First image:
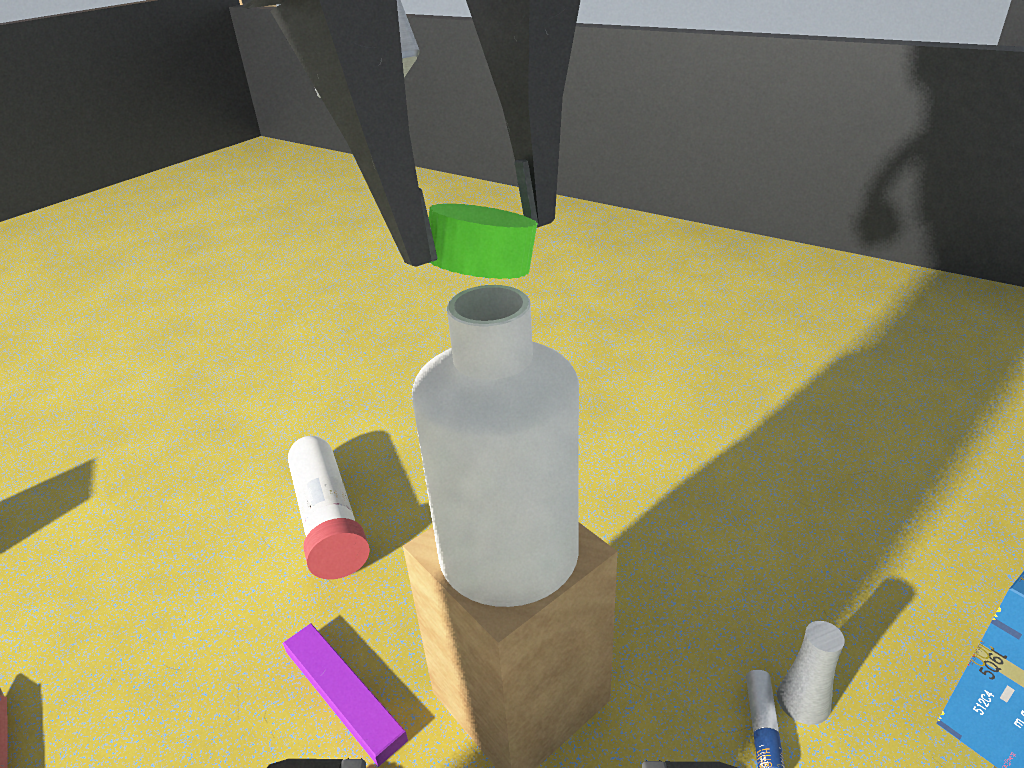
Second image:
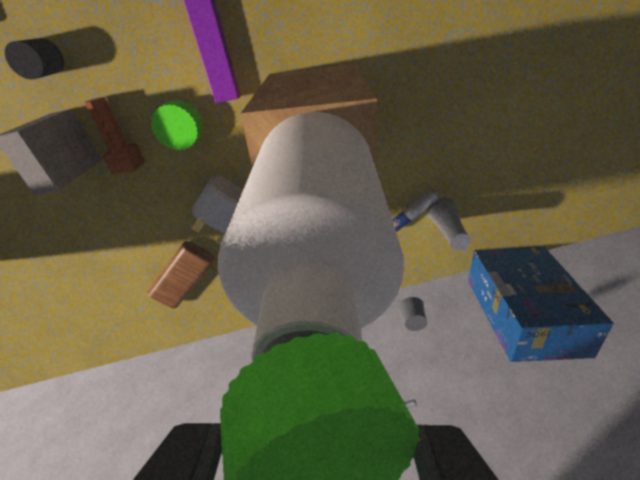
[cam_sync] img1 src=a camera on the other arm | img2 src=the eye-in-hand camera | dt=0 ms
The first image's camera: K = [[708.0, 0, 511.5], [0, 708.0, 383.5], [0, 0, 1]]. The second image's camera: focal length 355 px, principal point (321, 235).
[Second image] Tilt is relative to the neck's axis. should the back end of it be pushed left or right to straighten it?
left
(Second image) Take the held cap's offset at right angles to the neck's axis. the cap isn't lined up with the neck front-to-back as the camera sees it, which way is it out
forward, toward the camera
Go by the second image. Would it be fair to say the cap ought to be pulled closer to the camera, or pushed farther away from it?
pushed
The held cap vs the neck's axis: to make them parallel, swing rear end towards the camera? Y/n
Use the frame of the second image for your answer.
no
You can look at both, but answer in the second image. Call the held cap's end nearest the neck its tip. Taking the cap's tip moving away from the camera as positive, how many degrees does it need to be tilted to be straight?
-5°
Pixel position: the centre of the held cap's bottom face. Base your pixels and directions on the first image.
(477, 263)
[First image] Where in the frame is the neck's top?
(488, 303)
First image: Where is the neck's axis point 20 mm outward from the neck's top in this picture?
(483, 239)
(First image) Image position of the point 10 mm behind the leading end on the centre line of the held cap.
(481, 229)
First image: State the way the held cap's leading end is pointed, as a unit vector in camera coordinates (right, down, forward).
[-0.15, 0.91, 0.38]
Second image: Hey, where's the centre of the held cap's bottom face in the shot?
(306, 396)
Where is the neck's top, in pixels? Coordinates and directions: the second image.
(307, 362)
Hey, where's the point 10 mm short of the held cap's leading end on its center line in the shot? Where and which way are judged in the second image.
(321, 448)
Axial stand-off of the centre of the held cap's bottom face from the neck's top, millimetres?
11 mm
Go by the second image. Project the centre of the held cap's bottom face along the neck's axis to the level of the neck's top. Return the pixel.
(308, 347)
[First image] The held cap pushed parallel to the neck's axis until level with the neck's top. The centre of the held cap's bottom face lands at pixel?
(480, 297)
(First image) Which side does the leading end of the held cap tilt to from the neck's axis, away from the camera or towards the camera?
towards
